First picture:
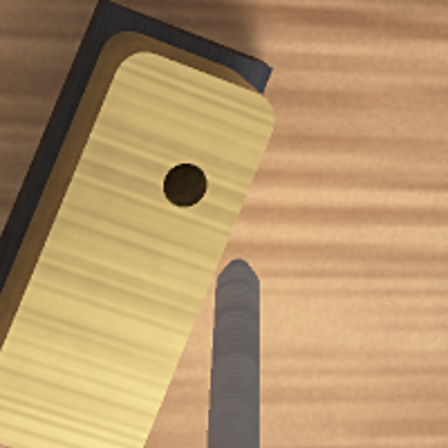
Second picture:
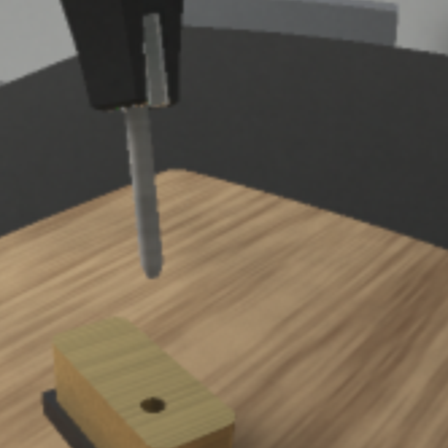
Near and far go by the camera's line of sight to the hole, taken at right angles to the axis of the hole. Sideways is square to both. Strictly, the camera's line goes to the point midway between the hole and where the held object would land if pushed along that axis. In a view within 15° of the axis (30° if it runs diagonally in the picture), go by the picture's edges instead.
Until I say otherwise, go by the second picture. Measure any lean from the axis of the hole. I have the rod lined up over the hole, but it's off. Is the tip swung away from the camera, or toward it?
Toward the camera.
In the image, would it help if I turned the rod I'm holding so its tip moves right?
No
